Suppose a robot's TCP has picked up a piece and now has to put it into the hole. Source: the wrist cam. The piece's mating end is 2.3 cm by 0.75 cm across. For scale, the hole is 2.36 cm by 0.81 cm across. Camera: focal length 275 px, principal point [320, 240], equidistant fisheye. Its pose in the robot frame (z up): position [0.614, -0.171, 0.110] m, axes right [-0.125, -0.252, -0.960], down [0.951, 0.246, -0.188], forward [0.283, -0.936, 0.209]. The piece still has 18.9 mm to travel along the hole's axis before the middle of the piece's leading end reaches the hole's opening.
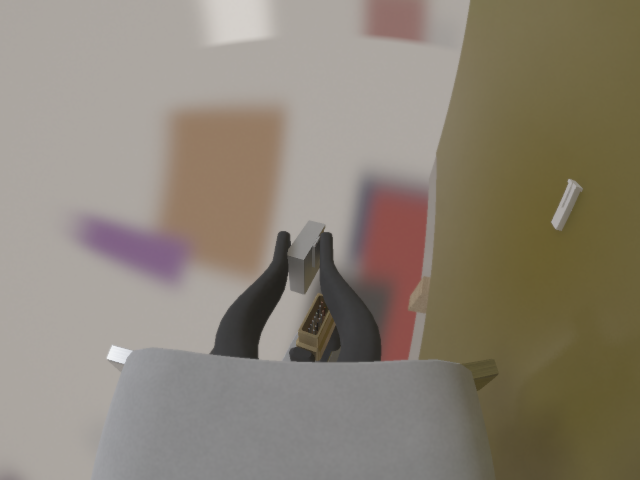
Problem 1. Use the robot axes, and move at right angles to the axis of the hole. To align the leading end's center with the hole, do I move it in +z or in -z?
-z

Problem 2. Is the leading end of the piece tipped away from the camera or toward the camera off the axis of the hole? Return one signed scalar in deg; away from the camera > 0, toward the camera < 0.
0

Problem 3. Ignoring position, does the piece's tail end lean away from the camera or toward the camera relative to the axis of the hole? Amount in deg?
0°

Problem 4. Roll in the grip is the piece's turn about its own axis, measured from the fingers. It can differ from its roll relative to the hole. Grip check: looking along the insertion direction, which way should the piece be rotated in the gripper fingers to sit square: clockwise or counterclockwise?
Counterclockwise

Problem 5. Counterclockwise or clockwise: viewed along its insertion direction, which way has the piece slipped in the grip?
It has slipped clockwise in the grip.

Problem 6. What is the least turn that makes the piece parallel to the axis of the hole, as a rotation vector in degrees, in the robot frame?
[0, 0, 0]

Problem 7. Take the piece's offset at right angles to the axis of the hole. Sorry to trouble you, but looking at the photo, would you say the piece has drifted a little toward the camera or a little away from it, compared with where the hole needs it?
away

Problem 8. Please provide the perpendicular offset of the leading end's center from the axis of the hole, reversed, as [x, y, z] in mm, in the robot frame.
[2.9, 6.3, -7.7]

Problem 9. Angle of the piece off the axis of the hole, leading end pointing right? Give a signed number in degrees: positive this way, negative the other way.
0

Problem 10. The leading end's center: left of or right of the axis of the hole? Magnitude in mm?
left, 5 mm

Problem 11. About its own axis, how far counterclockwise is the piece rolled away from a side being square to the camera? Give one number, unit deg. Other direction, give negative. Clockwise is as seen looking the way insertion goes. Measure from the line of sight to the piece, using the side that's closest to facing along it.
-23

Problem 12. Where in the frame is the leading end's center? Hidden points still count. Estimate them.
[307, 275]

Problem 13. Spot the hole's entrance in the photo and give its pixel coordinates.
[318, 314]

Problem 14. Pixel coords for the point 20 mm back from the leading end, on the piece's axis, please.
[306, 242]

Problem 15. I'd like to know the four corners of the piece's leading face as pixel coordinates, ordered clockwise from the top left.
[308, 257], [323, 261], [304, 295], [289, 290]

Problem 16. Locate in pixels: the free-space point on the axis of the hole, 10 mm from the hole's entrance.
[318, 302]

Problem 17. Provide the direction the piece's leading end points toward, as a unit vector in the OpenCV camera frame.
[-0.02, 0.77, 0.64]

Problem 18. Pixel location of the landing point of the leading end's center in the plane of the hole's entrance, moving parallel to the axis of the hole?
[307, 300]
